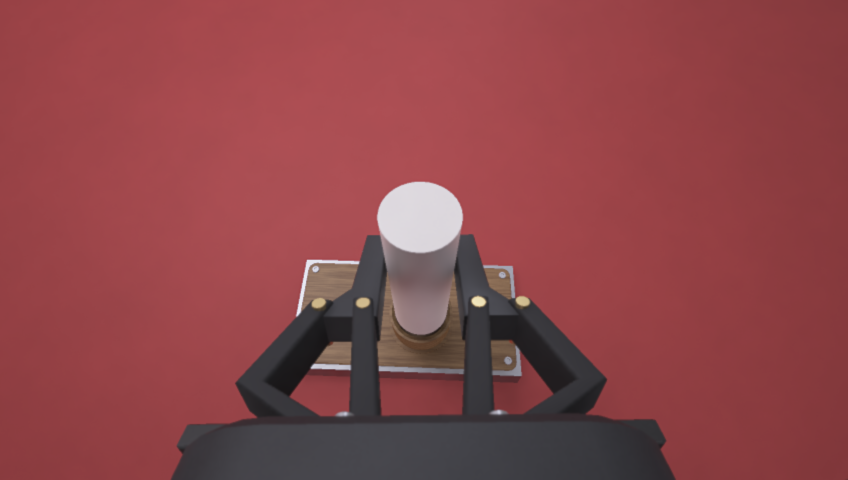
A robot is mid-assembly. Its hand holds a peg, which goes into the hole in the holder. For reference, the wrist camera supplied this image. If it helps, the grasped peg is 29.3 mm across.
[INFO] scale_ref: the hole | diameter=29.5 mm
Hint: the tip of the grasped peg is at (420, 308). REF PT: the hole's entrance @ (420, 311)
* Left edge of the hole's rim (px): (395, 311)
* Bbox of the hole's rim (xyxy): [395, 286, 446, 336]
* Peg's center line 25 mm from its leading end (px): (420, 291)
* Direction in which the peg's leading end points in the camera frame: [0.00, 0.50, 0.86]
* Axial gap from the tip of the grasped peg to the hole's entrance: 4.7 mm
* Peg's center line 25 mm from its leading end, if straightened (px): (420, 294)
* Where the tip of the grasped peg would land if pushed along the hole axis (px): (420, 311)
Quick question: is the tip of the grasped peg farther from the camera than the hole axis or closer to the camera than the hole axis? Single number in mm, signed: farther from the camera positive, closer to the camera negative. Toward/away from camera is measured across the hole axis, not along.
-0.1
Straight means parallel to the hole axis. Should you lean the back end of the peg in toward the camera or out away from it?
toward
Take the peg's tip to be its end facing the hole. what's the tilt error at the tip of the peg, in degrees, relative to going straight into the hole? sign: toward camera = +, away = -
+3°
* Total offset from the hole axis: 0.1 mm
